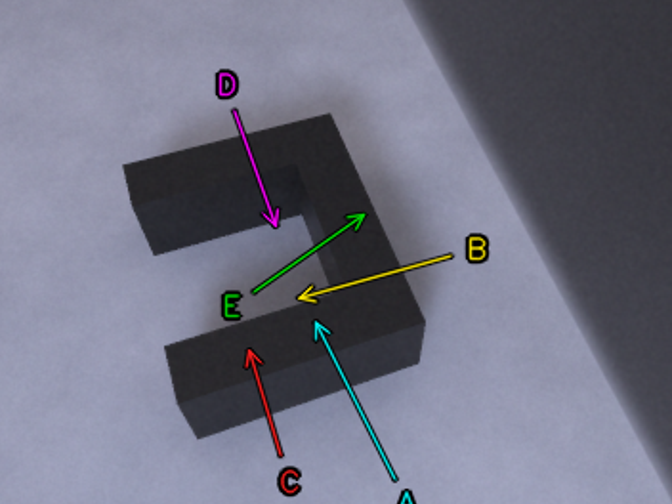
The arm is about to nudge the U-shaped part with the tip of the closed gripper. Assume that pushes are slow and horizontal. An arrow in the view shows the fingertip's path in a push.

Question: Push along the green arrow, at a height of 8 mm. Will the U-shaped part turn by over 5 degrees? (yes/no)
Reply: no
